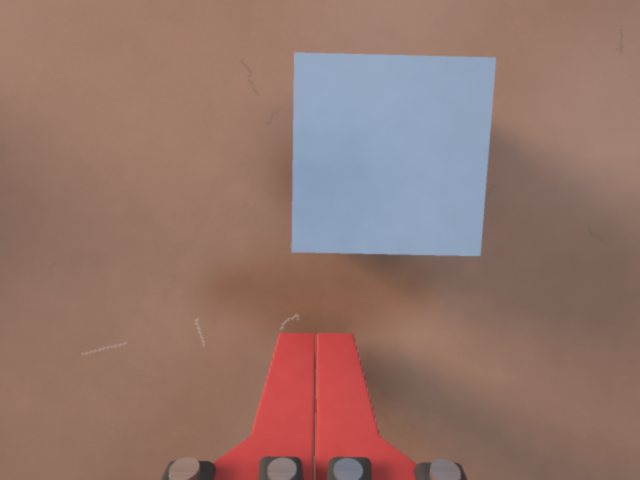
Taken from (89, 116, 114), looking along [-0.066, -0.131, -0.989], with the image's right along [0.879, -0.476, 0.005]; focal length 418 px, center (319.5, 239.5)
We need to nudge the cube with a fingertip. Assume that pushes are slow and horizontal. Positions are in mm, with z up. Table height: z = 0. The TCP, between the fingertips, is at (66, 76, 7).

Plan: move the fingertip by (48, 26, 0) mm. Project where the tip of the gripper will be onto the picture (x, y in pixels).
(432, 177)

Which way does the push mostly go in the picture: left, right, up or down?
up

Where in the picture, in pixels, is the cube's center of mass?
(376, 161)

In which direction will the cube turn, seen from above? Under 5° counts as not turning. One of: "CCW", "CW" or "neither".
CCW
